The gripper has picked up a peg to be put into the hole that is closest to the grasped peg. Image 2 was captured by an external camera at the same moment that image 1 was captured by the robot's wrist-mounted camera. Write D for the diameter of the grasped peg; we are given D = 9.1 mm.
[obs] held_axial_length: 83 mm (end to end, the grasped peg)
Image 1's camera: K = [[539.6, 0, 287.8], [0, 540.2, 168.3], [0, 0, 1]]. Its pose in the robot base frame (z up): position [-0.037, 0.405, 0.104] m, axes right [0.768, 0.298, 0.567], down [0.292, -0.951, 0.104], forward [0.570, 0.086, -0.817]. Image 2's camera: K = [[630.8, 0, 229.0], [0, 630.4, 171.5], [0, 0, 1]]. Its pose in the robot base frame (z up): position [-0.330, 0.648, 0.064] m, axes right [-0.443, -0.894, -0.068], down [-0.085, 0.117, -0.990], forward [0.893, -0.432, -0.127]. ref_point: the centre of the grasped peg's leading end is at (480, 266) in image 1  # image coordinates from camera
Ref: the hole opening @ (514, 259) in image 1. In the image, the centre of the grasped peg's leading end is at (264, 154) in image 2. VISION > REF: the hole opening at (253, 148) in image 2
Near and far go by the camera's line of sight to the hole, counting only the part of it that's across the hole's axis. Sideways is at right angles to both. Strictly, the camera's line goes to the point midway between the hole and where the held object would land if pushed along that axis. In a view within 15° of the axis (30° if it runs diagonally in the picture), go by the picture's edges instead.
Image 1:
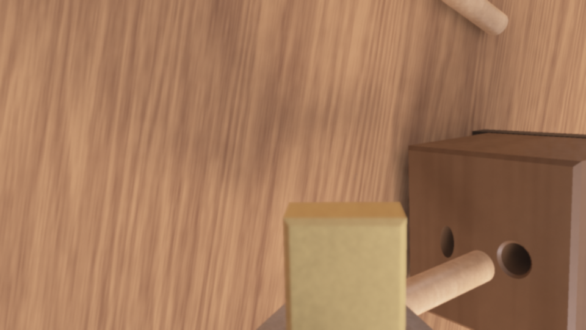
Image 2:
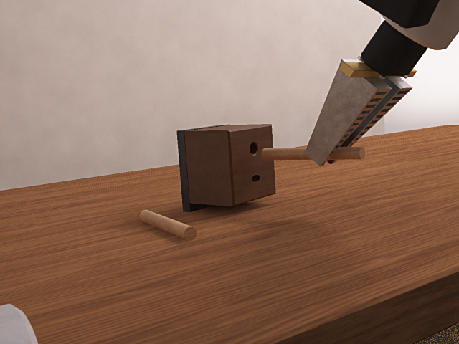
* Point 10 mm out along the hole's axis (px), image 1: (492, 267)
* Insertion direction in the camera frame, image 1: [0.82, -0.13, 0.55]
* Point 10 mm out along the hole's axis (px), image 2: (264, 148)
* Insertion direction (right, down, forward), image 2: [-0.78, -0.03, 0.63]
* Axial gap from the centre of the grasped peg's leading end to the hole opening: 9.3 mm
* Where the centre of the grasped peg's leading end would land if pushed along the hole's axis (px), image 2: (254, 154)
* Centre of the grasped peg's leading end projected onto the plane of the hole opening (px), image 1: (500, 258)
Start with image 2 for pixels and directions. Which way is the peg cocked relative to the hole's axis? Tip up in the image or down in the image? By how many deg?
Down, 1°
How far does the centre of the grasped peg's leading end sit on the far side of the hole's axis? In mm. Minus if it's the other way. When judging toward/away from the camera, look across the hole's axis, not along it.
1.4
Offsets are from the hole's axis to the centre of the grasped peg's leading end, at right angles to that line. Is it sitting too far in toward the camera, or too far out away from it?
Too far out away from it
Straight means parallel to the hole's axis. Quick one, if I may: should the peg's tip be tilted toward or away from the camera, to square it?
Away
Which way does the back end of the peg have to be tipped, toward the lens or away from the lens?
Toward the lens
